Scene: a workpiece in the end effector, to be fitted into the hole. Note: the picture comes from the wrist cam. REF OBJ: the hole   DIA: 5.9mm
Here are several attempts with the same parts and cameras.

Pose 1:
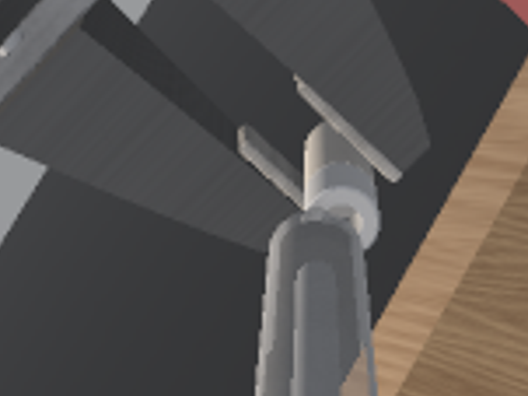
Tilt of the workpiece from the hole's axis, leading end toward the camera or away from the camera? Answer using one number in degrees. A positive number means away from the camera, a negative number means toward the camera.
0
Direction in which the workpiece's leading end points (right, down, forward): [0.00, -0.43, 0.90]

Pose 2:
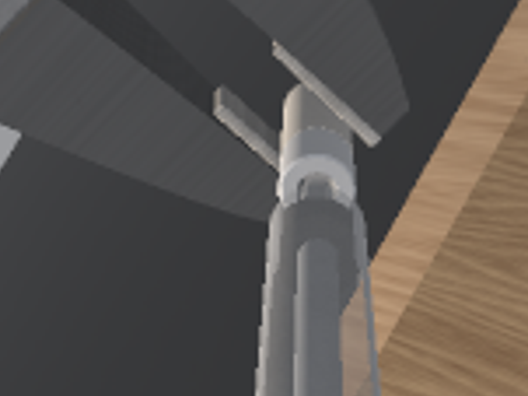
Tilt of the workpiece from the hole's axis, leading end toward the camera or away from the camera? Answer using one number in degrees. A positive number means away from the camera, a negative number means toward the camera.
0
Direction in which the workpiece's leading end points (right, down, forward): [0.00, -0.48, 0.88]

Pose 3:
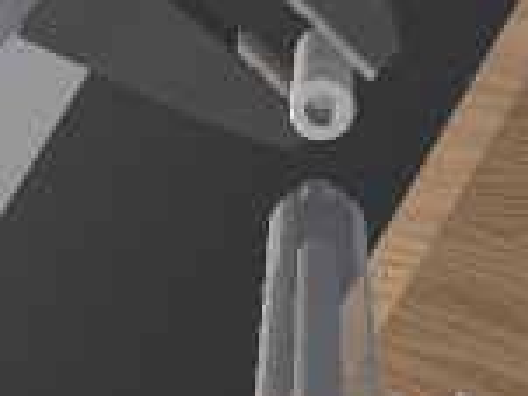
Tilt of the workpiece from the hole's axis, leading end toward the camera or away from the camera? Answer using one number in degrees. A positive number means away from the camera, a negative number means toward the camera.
-1
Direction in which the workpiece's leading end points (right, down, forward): [0.00, -0.48, 0.88]

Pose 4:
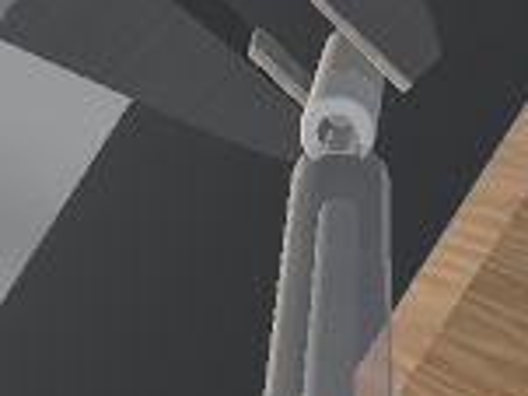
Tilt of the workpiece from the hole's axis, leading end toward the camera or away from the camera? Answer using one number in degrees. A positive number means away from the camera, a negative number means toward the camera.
-4
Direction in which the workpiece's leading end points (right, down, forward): [0.04, -0.57, 0.82]

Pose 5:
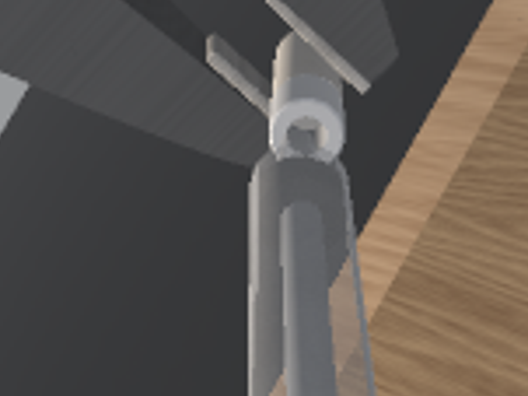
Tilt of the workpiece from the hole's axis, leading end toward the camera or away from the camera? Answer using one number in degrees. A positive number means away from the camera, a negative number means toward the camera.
-4
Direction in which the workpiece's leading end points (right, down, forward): [-0.04, -0.57, 0.82]

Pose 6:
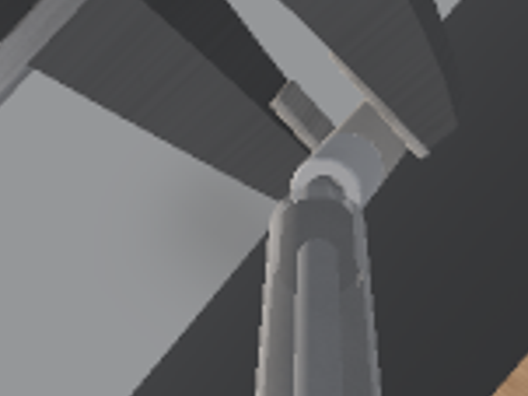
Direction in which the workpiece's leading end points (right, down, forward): [0.00, -0.48, 0.88]

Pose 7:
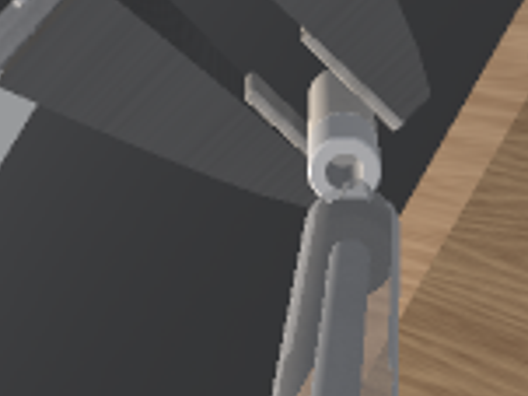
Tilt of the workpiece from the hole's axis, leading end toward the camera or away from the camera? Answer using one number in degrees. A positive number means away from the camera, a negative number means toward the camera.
0
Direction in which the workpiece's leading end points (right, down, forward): [0.07, -0.48, 0.88]

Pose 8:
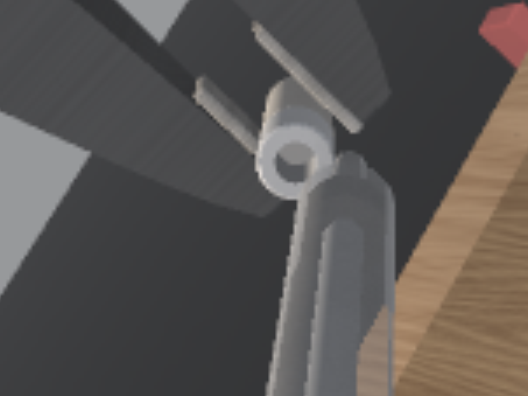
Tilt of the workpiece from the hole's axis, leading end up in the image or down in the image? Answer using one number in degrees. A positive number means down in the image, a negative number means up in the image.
-9
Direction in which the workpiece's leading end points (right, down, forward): [0.05, -0.53, 0.85]
